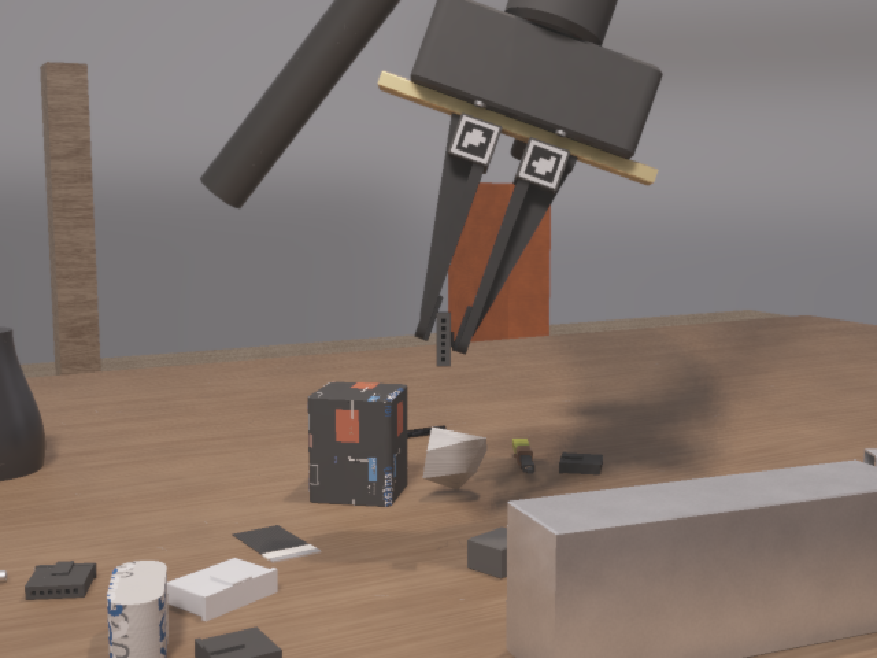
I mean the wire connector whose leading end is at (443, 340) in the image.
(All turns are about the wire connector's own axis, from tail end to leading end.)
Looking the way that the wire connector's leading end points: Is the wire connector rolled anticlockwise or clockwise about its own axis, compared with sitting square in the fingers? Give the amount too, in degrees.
clockwise, 20°
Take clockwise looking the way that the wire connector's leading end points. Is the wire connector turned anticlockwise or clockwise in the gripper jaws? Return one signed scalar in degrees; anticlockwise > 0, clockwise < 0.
-20
